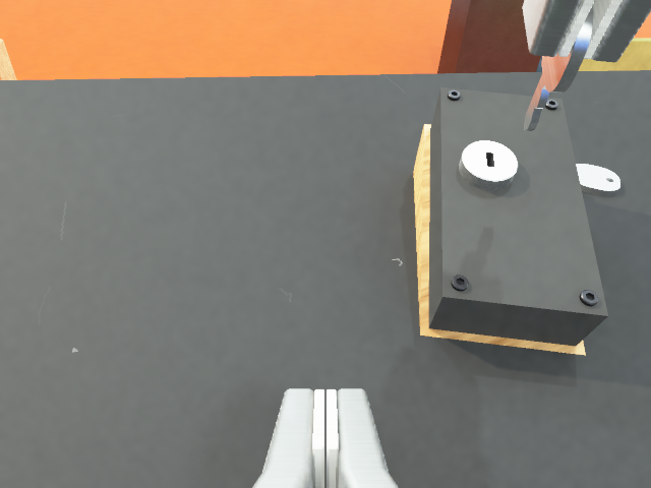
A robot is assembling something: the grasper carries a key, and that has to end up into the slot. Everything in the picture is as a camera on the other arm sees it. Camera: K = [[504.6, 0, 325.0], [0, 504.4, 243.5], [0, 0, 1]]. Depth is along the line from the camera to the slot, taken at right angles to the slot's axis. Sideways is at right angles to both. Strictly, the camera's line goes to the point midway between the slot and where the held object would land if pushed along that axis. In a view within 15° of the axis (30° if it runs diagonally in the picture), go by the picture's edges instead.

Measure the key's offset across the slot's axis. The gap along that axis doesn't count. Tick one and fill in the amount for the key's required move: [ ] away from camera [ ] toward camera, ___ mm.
Away from camera, 4 mm
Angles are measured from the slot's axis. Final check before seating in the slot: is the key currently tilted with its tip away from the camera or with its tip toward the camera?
It is tilted with its tip 2° away from the camera.
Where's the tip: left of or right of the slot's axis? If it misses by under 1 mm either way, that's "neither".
Right
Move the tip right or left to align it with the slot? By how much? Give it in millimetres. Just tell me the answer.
8 mm left
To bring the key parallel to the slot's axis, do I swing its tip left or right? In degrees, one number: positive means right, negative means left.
-1
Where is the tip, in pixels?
(527, 128)
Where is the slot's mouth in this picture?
(490, 159)
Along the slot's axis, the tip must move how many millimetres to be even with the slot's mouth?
22 mm
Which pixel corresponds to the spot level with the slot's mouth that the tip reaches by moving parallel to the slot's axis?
(506, 173)
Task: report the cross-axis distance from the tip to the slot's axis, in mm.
8
